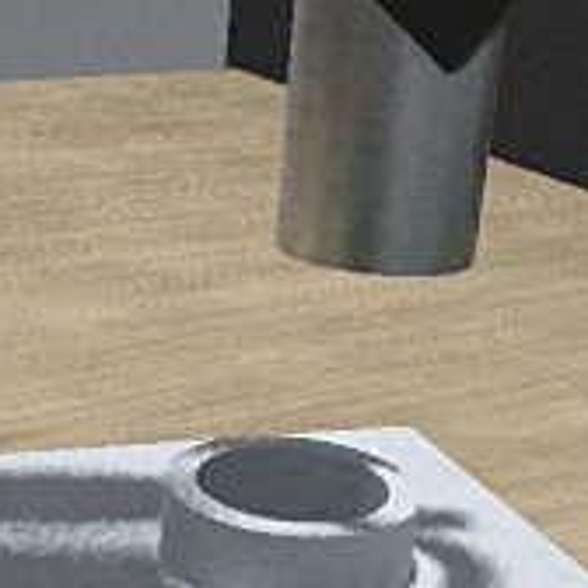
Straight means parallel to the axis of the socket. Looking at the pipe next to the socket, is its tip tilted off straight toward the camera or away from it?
Its tip is tilted off toward the camera.
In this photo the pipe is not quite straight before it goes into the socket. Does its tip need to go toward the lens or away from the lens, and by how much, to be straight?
Away from the lens, 3°
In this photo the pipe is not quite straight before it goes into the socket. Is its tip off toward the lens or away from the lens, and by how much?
Toward the lens, 3°
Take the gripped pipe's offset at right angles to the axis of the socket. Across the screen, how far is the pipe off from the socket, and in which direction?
6.8 mm to the right
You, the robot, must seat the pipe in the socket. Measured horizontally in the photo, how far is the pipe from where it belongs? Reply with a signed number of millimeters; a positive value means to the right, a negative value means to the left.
+6.8 mm
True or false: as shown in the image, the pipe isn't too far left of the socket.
True
